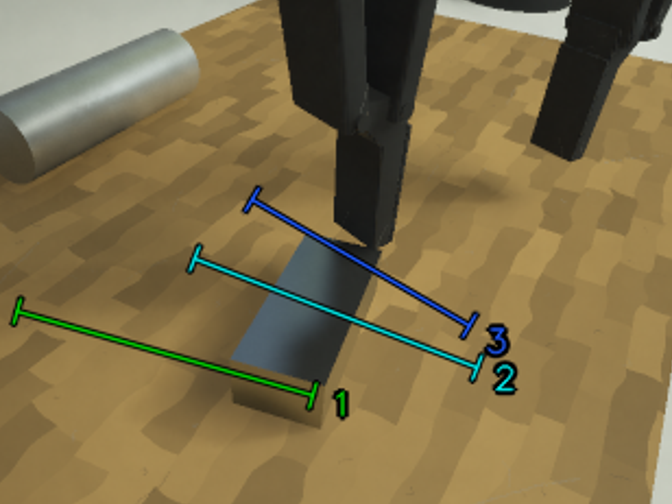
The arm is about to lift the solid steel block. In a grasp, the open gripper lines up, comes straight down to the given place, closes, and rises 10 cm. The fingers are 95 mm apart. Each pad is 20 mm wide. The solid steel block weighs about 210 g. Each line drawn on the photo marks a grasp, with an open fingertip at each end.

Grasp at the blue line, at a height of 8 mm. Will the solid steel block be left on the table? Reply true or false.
true
